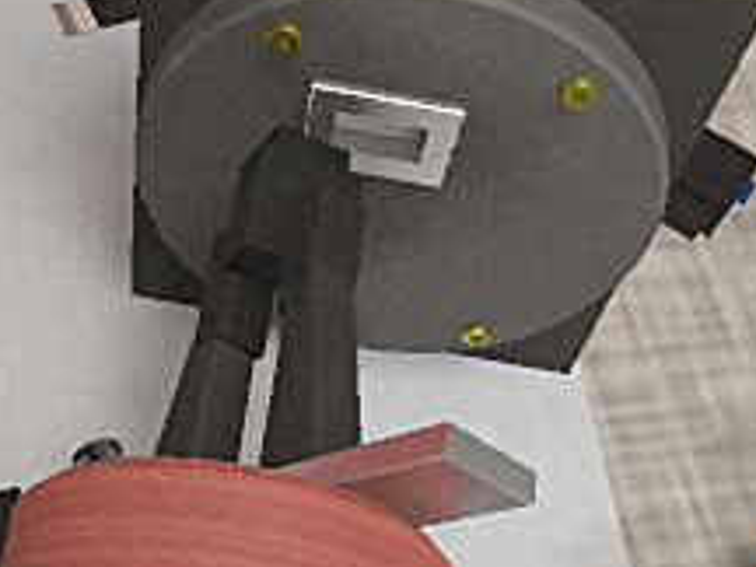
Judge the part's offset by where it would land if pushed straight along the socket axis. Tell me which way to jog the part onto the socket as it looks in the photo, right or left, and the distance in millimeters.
Right, 13.9 millimeters
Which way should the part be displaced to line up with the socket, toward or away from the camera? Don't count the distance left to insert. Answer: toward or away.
toward
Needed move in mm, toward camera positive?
4.3 mm
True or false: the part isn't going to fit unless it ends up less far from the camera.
True
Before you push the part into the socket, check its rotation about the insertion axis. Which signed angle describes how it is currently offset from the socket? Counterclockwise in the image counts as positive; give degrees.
-19°
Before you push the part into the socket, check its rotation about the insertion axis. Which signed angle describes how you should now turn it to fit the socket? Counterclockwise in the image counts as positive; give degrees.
+19°
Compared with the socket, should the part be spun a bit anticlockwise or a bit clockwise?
anticlockwise
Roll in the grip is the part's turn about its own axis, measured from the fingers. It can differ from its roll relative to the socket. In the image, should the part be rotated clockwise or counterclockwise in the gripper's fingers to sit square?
clockwise
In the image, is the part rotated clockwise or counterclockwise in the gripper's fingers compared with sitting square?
counterclockwise
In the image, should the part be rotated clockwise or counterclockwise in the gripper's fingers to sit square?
clockwise
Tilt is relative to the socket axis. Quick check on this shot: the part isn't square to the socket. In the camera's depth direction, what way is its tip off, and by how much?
Toward the camera, 8°
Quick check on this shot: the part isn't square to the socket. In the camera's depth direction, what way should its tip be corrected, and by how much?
Away from the camera, 8°
